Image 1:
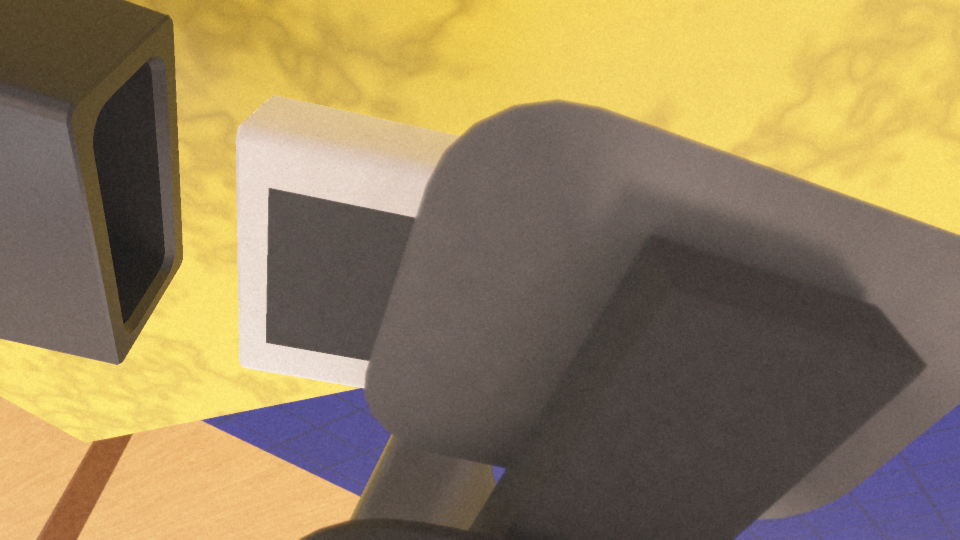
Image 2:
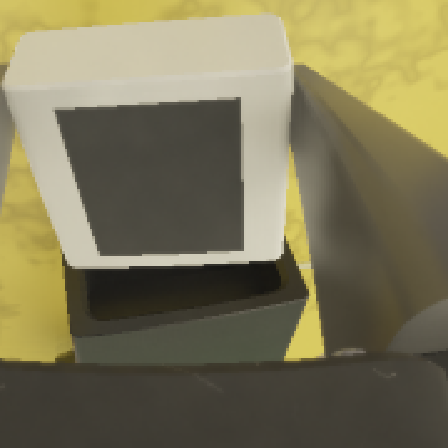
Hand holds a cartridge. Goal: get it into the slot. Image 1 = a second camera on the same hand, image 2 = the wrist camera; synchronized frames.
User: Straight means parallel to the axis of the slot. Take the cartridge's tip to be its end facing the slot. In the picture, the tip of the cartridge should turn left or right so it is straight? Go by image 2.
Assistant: left

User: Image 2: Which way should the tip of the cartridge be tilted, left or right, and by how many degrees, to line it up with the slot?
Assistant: Left, 7 degrees

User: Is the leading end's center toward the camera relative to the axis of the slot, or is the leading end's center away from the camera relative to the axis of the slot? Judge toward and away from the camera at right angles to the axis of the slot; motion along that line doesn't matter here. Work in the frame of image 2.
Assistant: Toward

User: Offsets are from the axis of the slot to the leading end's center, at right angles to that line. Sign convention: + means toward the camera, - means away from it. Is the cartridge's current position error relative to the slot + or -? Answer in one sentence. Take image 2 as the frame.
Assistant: The error is +.

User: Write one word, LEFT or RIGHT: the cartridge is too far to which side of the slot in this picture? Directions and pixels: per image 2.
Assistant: LEFT

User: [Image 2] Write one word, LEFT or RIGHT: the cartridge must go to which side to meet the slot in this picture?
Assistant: RIGHT

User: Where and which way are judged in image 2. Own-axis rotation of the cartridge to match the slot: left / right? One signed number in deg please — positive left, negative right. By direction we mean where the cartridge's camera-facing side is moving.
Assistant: -13

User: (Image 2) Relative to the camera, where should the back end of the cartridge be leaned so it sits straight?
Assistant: Away from the camera

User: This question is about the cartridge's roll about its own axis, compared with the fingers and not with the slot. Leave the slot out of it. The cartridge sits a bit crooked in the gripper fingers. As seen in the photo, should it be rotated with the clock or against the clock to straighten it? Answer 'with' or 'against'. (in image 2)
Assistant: against

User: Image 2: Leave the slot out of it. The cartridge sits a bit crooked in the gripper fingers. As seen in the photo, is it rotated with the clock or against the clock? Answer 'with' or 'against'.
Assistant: with

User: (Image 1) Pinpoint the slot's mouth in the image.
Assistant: (143, 209)

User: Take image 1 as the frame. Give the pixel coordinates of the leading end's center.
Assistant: (255, 239)

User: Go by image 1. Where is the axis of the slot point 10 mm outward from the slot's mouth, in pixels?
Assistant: (202, 225)

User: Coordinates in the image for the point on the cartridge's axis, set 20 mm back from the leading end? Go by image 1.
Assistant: (367, 261)

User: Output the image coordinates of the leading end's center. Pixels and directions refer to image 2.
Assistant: (173, 236)

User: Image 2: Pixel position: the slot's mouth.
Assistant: (183, 272)

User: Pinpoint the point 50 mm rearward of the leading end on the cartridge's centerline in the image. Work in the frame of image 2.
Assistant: (146, 62)

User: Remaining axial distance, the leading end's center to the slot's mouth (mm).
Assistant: 20 mm

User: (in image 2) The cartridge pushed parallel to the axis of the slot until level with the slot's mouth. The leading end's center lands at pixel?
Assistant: (170, 284)

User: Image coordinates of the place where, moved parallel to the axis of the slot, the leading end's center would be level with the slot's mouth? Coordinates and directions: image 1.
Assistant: (132, 205)

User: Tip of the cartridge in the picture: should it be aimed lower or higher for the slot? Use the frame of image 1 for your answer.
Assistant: higher

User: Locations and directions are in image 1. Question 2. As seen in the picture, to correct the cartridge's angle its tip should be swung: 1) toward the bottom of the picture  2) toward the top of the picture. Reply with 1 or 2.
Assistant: 2
